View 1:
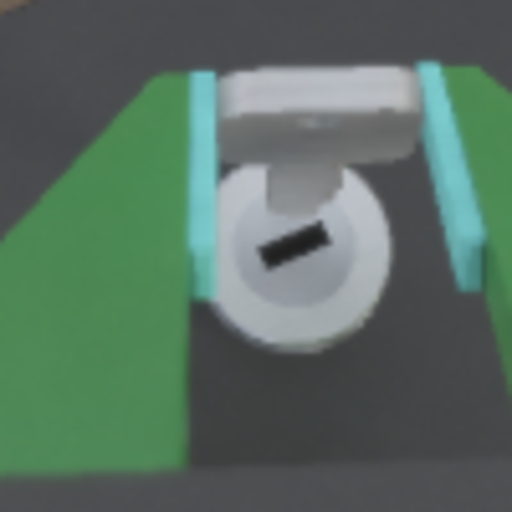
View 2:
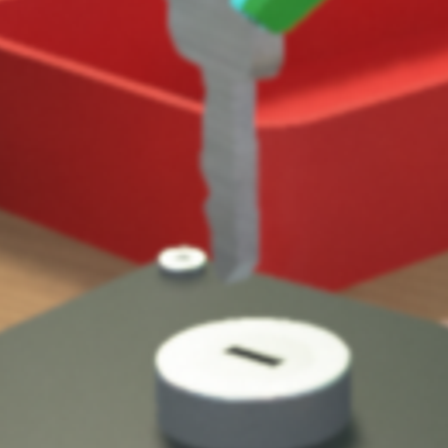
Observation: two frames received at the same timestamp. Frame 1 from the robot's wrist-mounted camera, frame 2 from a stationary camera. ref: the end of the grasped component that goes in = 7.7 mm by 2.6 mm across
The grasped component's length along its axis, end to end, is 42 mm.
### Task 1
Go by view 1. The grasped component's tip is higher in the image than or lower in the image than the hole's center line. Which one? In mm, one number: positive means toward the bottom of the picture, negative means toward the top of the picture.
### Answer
-2.4

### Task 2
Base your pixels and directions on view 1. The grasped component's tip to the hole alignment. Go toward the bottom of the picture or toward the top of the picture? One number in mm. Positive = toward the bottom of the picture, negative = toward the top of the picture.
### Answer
+2.4

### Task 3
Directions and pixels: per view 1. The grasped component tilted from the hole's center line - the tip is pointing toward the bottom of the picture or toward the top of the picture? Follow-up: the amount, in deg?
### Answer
down, 1 deg

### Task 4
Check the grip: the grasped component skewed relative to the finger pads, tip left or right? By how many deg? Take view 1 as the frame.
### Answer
left, 1 deg

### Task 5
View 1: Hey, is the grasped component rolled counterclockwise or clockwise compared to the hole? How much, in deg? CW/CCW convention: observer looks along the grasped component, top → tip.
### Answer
clockwise, 21 deg

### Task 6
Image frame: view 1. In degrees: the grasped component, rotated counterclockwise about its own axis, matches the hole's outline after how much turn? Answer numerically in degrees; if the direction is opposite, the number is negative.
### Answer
+21

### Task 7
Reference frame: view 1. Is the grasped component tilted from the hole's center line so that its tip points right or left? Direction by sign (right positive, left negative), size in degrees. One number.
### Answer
0

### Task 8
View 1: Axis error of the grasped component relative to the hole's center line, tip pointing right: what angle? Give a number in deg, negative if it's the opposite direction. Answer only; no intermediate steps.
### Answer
0
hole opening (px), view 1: (294, 245)
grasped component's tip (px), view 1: (301, 204)
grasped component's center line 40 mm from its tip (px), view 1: (321, 96)
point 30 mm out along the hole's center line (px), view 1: (306, 184)
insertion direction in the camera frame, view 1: [-0.02, 0.38, 0.93]
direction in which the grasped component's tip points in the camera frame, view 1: [-0.02, 0.39, 0.92]
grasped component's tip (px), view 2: (231, 277)
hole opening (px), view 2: (253, 356)
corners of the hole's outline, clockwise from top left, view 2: (217, 352), (233, 344), (289, 360), (273, 369)
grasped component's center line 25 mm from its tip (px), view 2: (225, 60)
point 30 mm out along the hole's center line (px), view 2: (250, 98)
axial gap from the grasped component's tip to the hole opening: 9.7 mm
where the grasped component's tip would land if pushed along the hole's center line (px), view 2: (232, 359)
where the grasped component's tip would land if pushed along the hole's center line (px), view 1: (298, 223)
